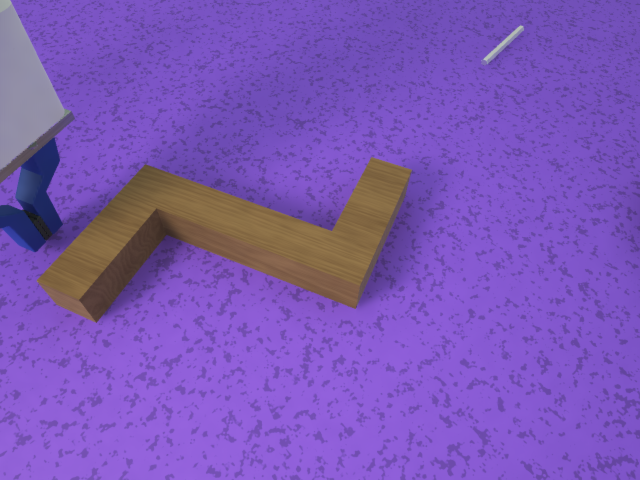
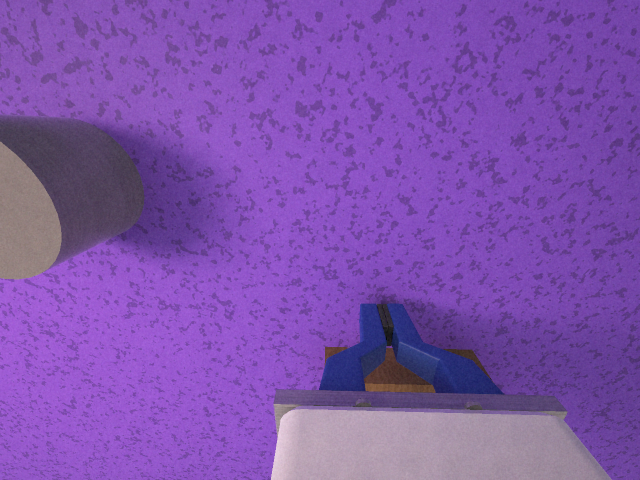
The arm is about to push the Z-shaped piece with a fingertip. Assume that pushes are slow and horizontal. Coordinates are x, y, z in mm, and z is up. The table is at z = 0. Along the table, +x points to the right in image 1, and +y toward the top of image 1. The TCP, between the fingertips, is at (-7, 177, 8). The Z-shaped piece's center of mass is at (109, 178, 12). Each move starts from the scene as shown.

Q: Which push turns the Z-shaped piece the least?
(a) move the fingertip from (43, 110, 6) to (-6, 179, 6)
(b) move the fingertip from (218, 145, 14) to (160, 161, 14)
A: (b)
